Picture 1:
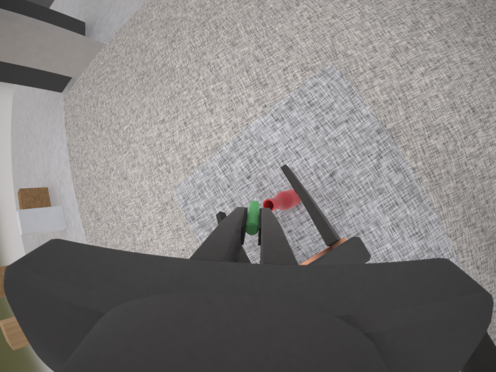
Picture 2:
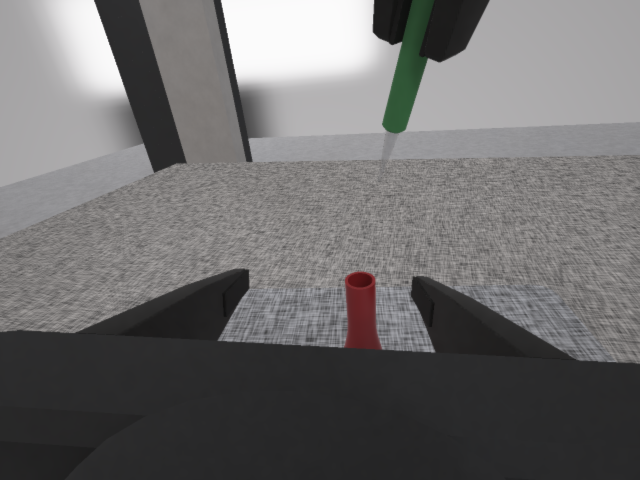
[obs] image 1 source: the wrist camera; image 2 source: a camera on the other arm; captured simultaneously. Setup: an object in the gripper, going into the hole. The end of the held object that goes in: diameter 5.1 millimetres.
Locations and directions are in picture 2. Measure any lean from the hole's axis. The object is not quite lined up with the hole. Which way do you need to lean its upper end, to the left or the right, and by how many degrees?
To the left, 12°

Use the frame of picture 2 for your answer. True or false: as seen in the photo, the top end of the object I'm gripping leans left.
False

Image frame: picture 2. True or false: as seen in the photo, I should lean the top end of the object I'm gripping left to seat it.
True

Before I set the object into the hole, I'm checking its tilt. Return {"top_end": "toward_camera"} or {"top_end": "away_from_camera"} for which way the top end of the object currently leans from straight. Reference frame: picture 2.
{"top_end": "toward_camera"}

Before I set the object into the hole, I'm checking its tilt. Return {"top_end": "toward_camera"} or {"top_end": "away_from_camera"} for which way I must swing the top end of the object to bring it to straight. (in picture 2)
{"top_end": "away_from_camera"}

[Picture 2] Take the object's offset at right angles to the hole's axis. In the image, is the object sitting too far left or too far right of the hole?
Right

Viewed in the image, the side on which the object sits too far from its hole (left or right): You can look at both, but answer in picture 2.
Right

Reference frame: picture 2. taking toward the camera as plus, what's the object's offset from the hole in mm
-8.7 mm

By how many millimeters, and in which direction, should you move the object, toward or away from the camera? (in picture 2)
8.7 mm toward the camera

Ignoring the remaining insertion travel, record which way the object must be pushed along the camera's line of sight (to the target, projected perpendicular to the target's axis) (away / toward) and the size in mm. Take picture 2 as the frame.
Toward, 8.7 mm
